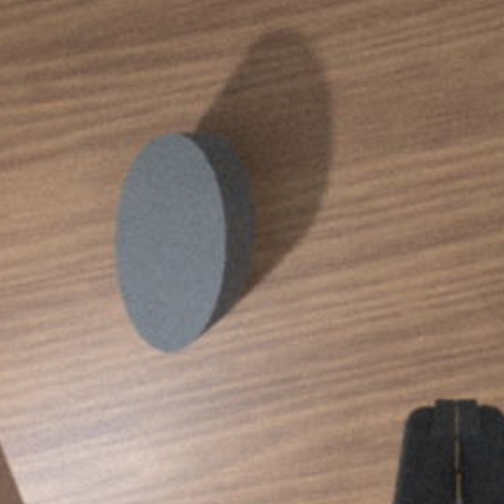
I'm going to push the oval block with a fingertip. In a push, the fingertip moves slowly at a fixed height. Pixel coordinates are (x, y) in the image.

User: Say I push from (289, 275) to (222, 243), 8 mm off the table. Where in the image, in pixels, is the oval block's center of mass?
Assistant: (189, 239)

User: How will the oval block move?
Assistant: It slides along with almost no turn.
